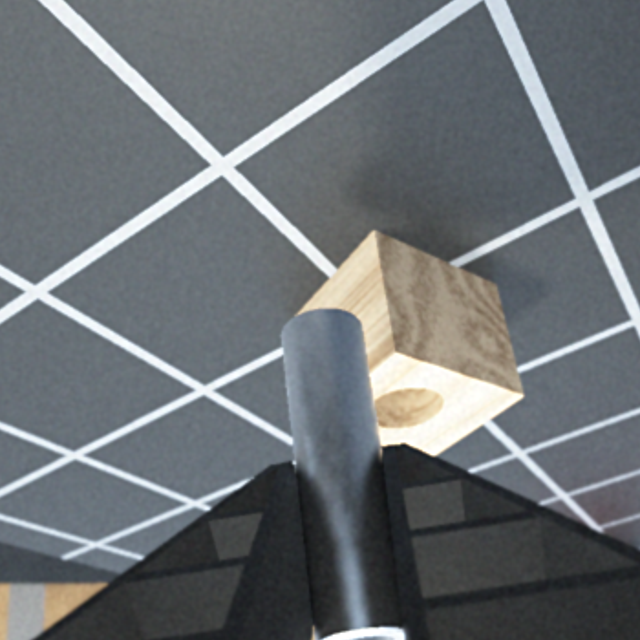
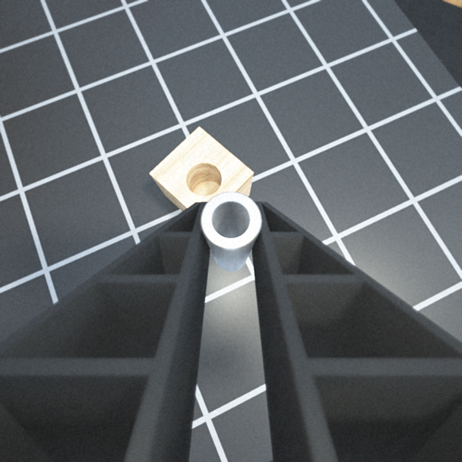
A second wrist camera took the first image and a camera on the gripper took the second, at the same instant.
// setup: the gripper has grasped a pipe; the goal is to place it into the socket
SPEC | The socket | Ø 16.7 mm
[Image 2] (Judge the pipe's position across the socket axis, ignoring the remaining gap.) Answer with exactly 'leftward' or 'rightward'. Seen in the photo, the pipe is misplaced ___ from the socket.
rightward

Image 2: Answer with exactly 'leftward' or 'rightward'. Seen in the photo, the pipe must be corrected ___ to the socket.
leftward

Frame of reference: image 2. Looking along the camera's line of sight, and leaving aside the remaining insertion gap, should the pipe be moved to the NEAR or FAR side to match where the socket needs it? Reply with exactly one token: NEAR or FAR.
FAR

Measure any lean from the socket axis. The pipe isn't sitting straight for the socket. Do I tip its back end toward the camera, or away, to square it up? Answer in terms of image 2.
Toward

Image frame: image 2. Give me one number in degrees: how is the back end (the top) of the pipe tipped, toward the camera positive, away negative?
-2°
